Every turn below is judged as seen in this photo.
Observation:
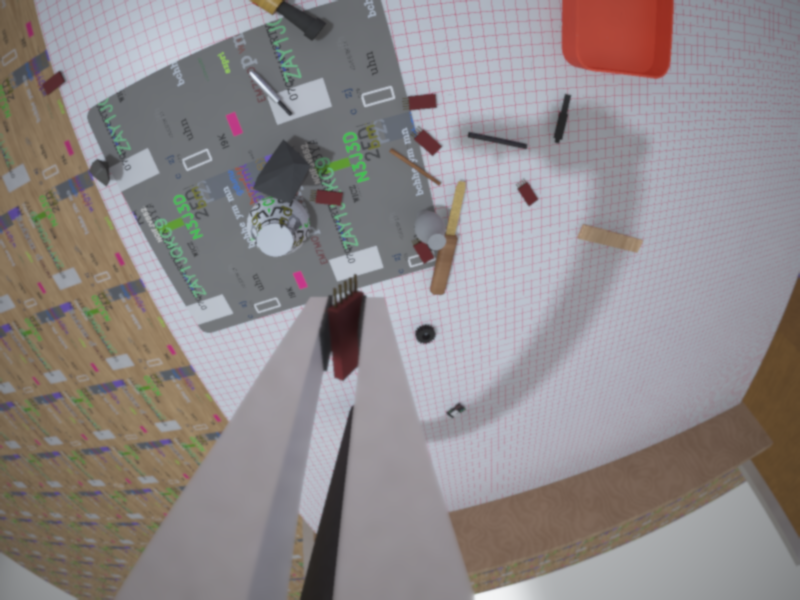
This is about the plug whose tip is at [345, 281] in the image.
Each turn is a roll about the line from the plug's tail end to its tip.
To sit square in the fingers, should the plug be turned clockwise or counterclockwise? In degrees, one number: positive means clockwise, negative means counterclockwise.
-29

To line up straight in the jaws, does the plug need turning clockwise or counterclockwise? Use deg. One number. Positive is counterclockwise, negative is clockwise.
29
